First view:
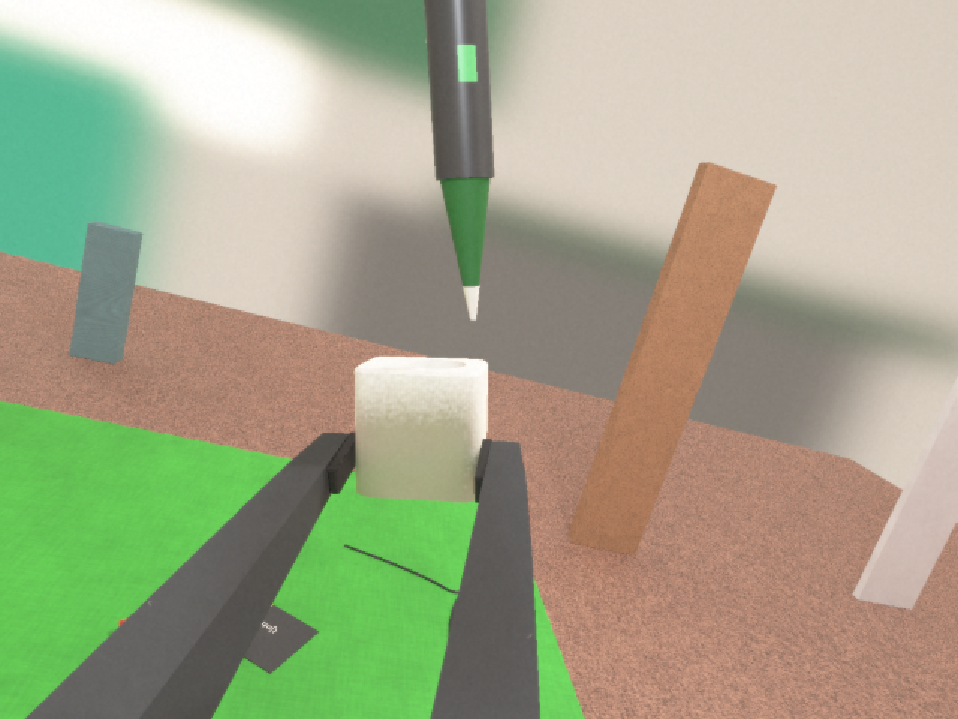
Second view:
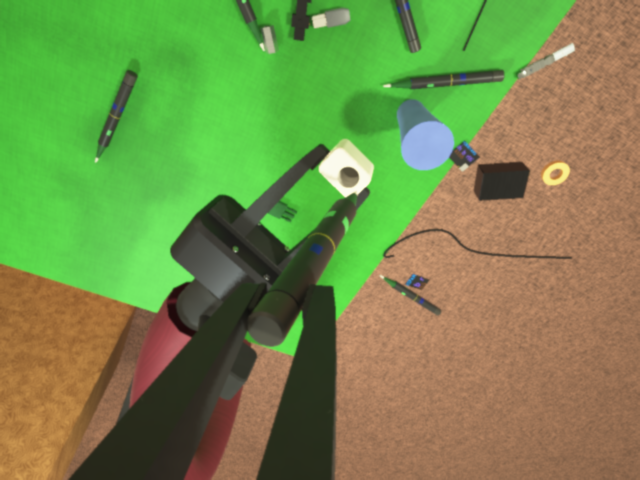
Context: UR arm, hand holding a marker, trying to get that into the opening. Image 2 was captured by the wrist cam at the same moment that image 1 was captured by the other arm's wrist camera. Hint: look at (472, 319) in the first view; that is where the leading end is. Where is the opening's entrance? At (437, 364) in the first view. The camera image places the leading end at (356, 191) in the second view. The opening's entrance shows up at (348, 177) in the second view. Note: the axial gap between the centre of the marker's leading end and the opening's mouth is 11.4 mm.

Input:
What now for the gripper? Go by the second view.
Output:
Swing the marker's rear end 5 degrees right and 3 degrees towards the camera, pivoting on its leading end. Shift the marker 8.1 mm left and 3.2 mm towards the camera. Then push it straight in.
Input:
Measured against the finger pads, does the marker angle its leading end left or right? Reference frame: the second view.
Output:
Right
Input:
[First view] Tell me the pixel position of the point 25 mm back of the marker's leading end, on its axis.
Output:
(467, 214)
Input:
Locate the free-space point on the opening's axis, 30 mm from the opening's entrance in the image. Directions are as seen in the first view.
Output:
(438, 241)
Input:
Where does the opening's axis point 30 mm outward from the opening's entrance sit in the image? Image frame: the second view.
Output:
(342, 191)
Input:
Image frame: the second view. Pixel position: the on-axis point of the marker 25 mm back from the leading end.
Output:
(347, 205)
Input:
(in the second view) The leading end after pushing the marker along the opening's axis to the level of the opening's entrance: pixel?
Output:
(358, 186)
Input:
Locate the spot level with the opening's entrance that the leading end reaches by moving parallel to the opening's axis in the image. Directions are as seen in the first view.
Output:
(472, 365)
